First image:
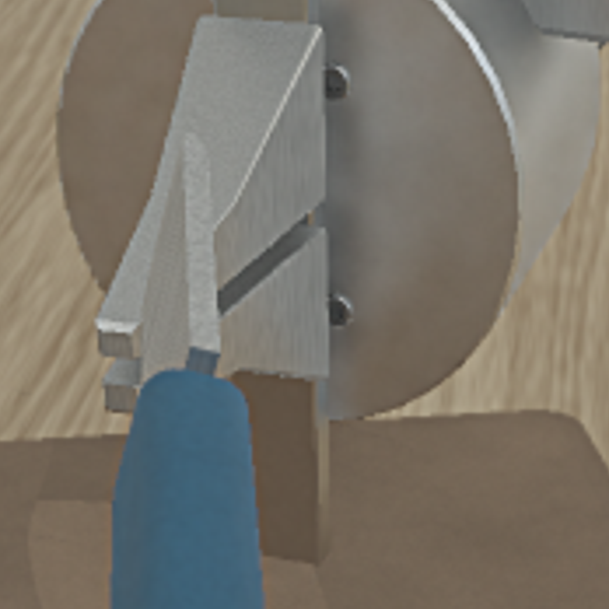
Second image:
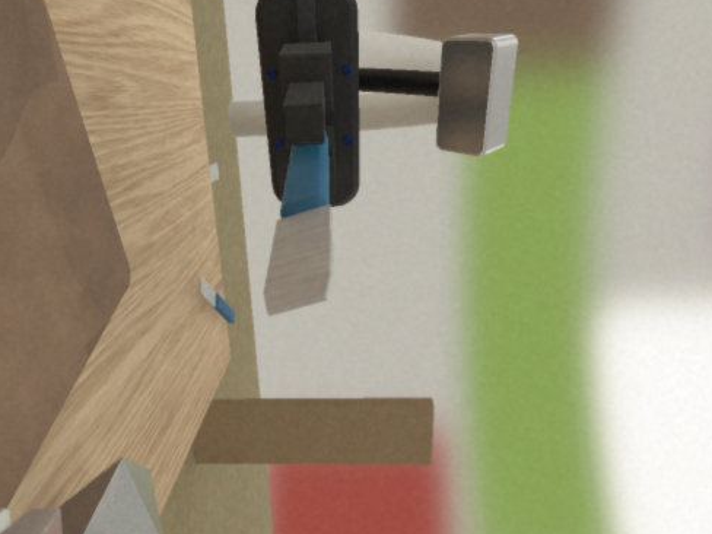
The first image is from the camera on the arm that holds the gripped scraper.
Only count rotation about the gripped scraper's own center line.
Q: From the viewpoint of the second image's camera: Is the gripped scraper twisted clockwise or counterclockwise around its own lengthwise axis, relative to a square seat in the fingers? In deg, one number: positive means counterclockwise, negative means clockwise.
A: 16
